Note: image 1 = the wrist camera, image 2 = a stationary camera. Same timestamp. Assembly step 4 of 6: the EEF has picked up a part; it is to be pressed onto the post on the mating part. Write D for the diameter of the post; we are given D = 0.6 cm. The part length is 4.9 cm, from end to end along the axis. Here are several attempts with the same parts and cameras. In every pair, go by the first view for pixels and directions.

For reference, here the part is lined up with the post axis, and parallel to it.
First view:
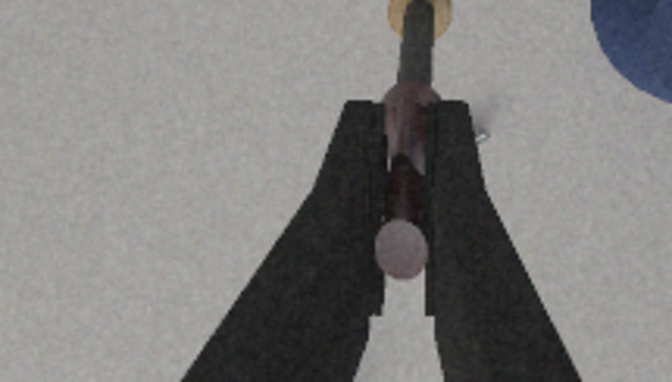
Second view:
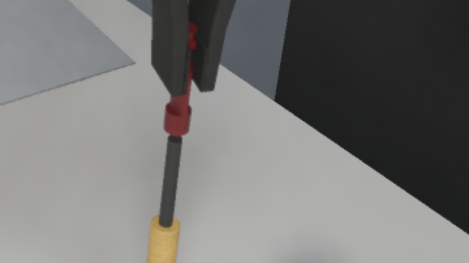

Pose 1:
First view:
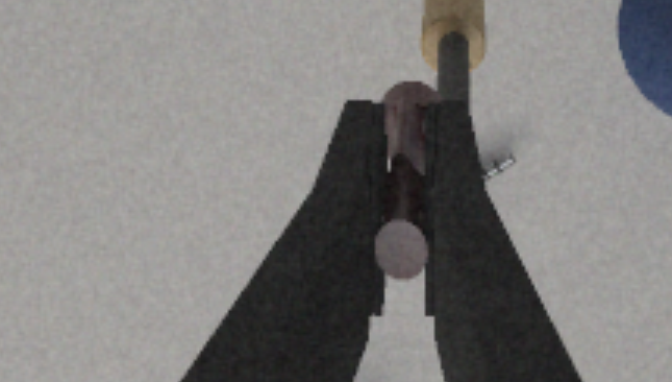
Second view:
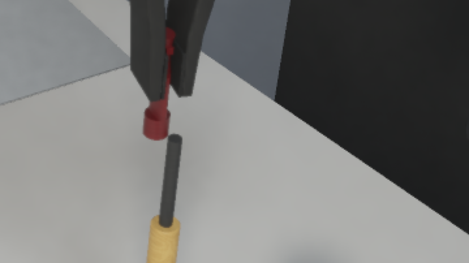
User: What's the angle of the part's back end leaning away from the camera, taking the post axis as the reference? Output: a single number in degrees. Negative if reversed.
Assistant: 0
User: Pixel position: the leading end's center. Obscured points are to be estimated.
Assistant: x=412, y=110
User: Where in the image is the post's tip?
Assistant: x=453, y=139

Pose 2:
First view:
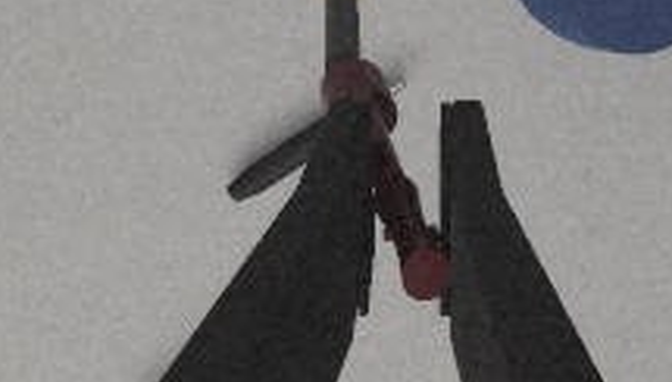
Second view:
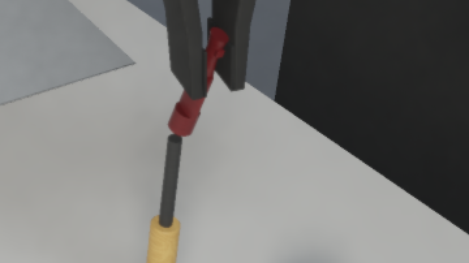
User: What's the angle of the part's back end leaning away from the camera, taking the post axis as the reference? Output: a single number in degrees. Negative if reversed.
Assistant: 8
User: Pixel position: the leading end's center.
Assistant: x=351, y=86
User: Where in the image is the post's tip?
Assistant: x=343, y=68

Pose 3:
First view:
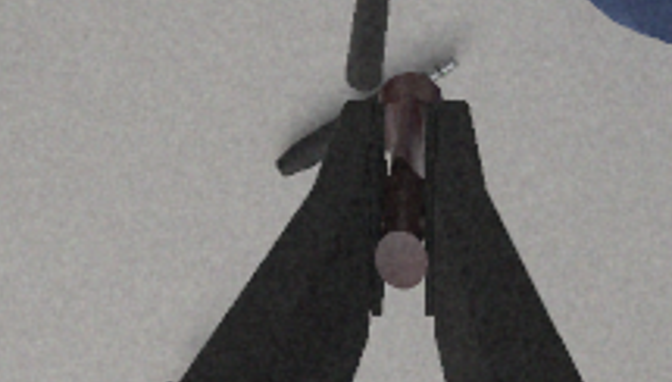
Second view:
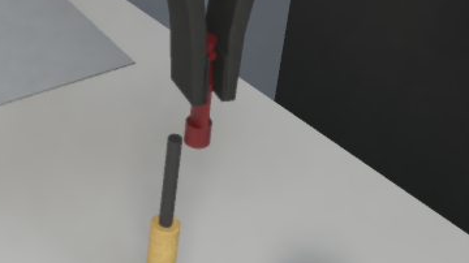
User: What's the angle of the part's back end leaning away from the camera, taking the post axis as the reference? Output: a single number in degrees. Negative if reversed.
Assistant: -2
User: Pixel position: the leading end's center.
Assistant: x=410, y=101
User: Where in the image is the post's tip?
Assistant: x=363, y=75
